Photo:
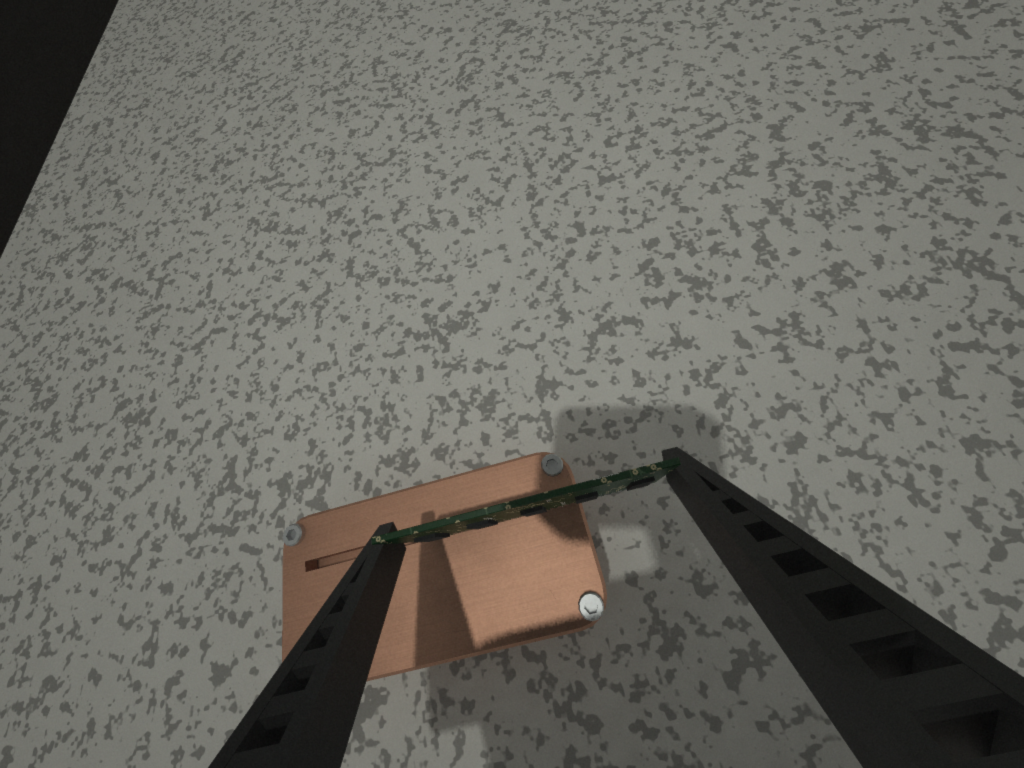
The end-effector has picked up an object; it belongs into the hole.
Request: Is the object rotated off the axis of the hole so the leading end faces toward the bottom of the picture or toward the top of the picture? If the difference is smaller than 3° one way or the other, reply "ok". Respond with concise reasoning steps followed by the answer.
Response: Leading end at (537, 510)
30 mm back along its center line: (522, 503)
If it were straight, that would be at (522, 503)
The difference has a component of 0.0 px toward the top of the picture
At about 4.59 px/mm, that's 0.0 / 4.59 = 0.0 mm
Its rear end leans asin(0.0 / 30) = 0° that way
Final answer: ok
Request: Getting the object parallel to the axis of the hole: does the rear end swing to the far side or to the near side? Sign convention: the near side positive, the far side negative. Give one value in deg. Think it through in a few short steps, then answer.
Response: Leading end at (537, 510)
30 mm back along its center line: (522, 503)
If it were straight, that would be at (522, 503)
The difference has a component of 0.0 px to the far side
At about 4.34 px/mm, that's 0.0 / 4.34 = 0.0 mm
Its rear end leans asin(0.0 / 30) = 0° that way
Final answer: 0
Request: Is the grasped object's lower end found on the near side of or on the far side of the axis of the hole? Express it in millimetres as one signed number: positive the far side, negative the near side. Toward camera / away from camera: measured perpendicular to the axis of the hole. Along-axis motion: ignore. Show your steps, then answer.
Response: Leading end at (537, 510), hole at (411, 538)
Gap along the axis ≈ 2.0 mm
Pushed straight in, it lands at (538, 510)
Its miss has a component of 124.2 px to the near side
Scale that way ≈ 3.12 px/mm
Offset = 124.2 / 3.12 = 39.8 mm
Final answer: -39.8
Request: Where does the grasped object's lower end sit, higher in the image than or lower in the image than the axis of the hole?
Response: higher
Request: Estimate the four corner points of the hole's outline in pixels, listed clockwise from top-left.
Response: (305, 561), (520, 504), (522, 515), (305, 572)
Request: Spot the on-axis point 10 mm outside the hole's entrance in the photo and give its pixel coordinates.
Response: (396, 539)
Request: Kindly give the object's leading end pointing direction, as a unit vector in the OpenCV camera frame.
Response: [0.17, 0.36, 0.92]
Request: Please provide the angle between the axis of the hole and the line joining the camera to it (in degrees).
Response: 24°
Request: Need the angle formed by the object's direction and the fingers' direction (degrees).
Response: 42°
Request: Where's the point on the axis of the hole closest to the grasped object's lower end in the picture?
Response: (408, 539)
